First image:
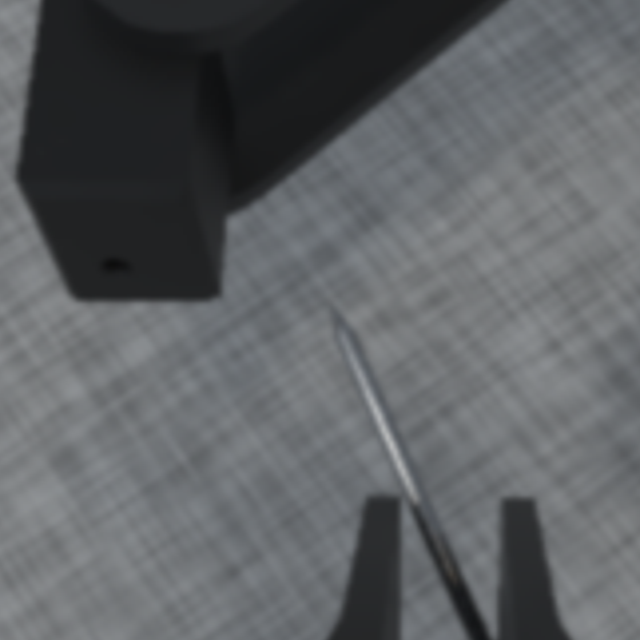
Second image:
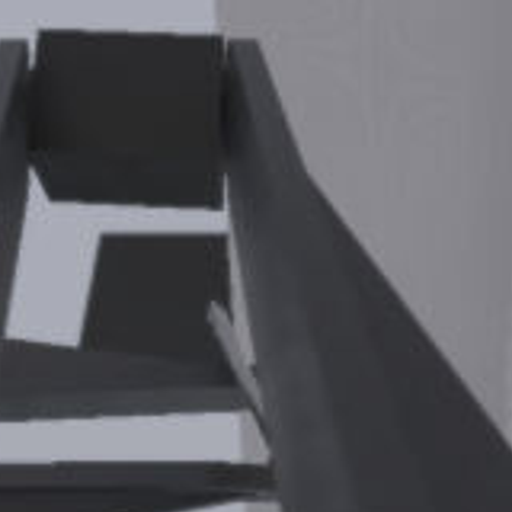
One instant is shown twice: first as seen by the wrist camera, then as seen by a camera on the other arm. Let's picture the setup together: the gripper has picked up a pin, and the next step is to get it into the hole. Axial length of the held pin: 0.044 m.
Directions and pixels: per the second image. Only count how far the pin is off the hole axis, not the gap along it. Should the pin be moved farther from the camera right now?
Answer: Yes
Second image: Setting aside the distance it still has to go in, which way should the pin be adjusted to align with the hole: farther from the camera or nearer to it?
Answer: Farther
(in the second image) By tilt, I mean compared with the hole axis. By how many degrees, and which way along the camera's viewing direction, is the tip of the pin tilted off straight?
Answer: 28.4° away from the camera
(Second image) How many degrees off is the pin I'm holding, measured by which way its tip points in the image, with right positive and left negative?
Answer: -9.5°
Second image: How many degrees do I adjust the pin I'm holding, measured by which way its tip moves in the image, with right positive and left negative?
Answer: 9.5°
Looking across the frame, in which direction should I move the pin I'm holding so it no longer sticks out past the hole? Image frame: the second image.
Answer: To the left.
